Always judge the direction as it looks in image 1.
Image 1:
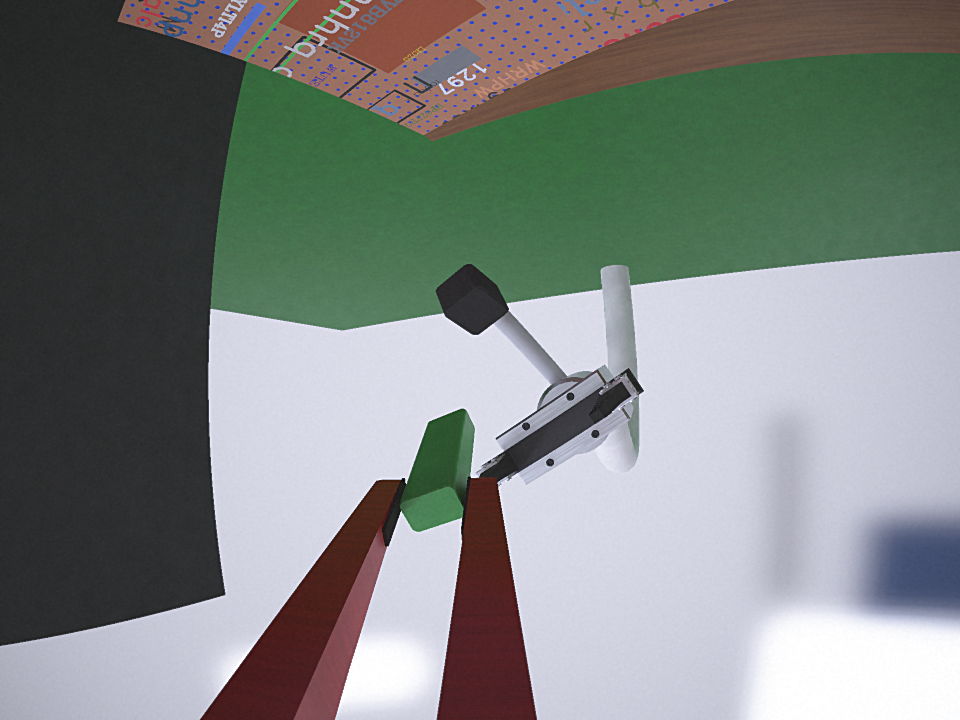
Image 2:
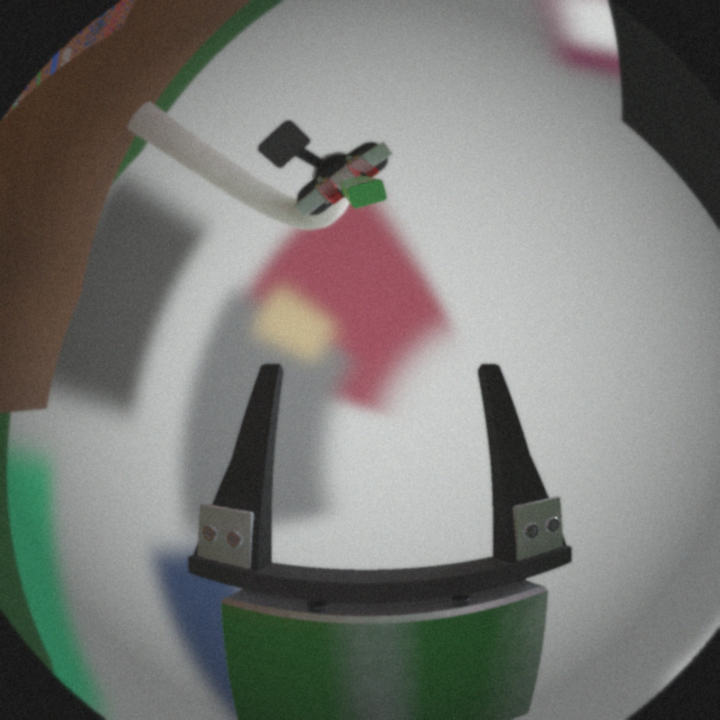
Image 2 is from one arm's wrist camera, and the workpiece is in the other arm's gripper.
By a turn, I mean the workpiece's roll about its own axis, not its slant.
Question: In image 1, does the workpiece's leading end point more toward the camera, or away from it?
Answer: Away
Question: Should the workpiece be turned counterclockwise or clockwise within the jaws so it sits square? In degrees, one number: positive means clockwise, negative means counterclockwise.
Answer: +20
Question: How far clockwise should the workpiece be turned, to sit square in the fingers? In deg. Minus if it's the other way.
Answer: +20
